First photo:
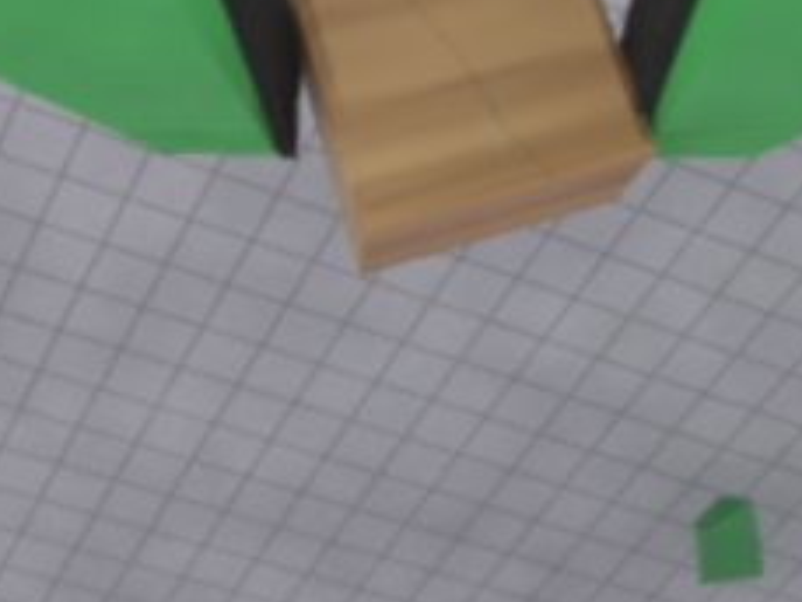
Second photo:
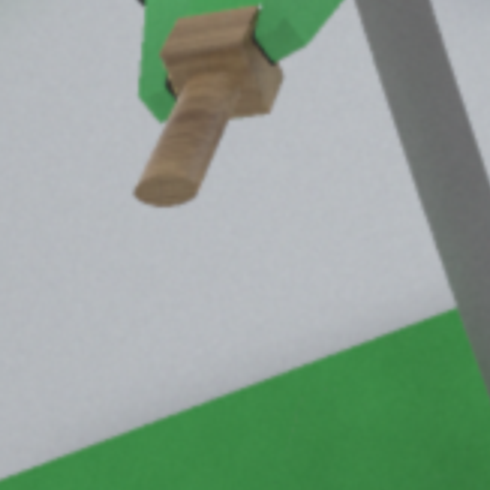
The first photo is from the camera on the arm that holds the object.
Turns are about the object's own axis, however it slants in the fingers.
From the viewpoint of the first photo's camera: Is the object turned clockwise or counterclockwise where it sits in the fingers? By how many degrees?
Counterclockwise, 18 degrees
